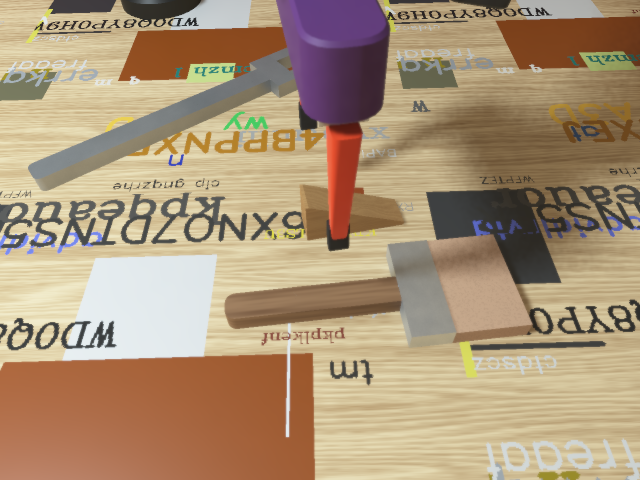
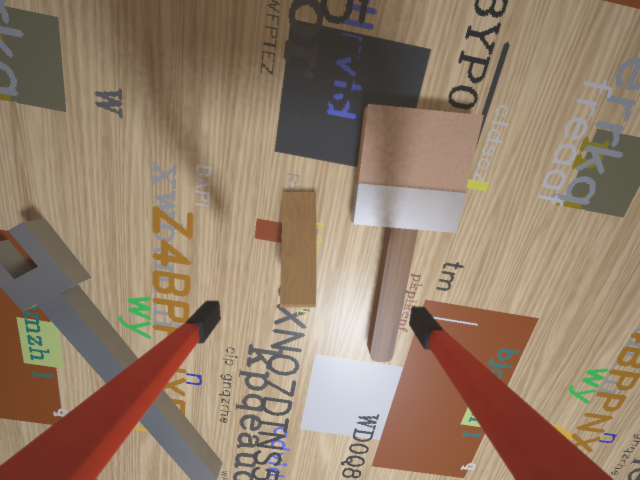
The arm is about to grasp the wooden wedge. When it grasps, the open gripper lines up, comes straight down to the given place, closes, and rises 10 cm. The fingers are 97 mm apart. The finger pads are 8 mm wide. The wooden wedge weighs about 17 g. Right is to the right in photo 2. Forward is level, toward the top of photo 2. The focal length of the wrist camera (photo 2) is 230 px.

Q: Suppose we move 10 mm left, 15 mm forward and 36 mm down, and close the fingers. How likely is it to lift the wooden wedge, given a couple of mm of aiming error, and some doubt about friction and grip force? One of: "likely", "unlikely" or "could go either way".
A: could go either way

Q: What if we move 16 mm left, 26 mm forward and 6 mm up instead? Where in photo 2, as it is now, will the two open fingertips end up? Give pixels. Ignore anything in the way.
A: (173, 266) and (385, 272)

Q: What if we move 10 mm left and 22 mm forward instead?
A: (195, 270) and (393, 276)

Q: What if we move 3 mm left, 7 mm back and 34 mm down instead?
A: (238, 291) and (384, 296)

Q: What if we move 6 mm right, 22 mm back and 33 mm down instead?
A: (254, 312) and (397, 316)

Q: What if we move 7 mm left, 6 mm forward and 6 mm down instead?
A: (210, 295) and (392, 300)

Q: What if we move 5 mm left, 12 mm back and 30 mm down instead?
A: (233, 302) and (382, 306)
